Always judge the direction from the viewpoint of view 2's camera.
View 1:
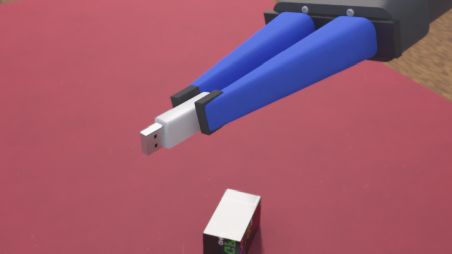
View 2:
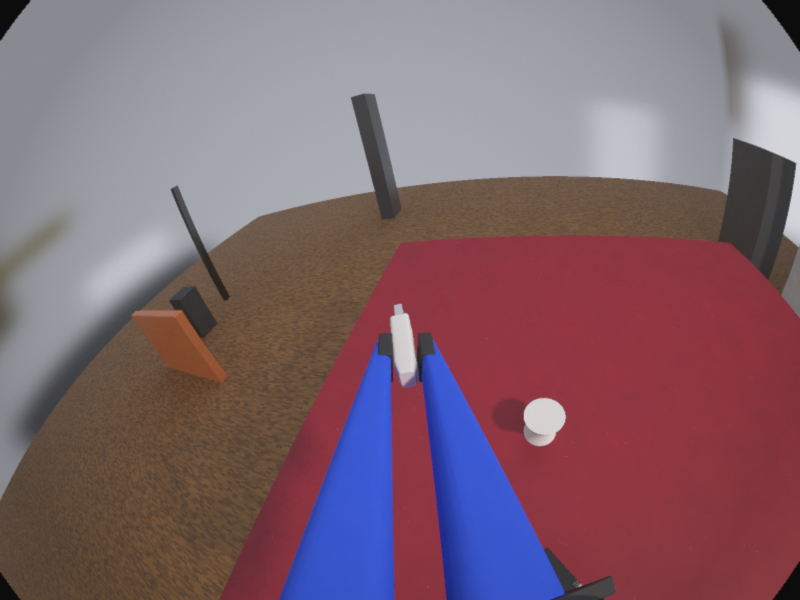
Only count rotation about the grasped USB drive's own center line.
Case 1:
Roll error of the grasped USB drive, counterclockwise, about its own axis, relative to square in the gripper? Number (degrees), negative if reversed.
+12

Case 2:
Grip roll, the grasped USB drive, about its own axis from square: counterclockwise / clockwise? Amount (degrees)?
12° counterclockwise
